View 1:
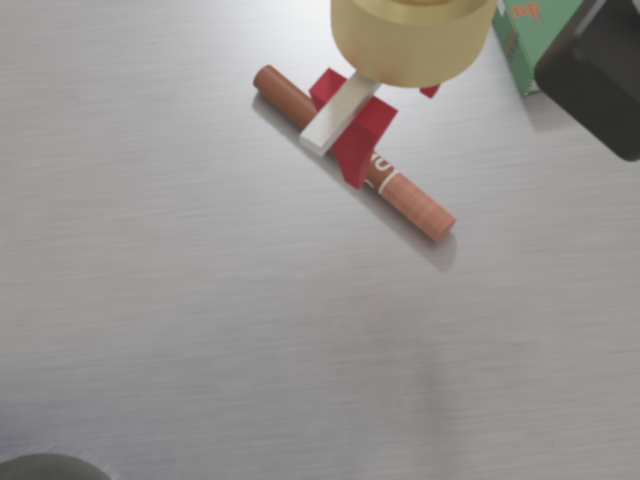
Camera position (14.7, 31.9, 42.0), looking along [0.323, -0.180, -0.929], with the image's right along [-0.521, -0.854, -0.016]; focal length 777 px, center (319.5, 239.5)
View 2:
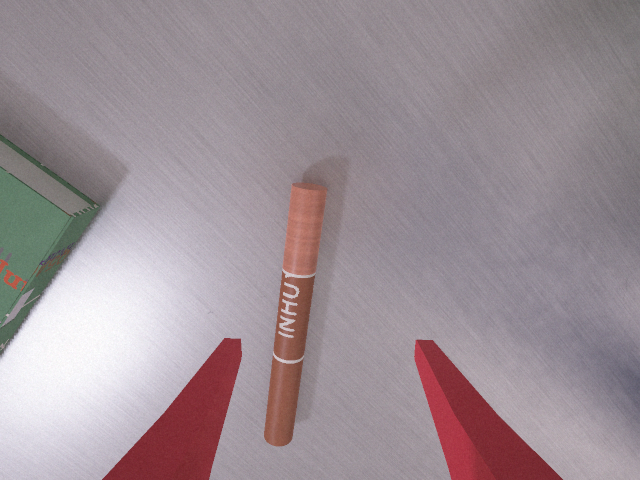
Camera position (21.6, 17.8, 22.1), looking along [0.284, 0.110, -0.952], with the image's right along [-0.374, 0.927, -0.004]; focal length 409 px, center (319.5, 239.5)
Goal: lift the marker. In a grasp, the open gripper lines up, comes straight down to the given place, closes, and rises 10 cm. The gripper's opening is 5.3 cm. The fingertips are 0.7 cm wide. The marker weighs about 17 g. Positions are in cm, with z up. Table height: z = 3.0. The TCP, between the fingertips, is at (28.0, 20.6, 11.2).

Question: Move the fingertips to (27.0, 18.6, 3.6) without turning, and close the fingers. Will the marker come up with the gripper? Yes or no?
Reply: Yes

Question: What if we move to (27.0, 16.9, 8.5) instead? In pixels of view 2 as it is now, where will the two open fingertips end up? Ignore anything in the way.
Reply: (165, 246) and (315, 247)

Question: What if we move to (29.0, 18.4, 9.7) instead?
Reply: (179, 327) and (334, 329)
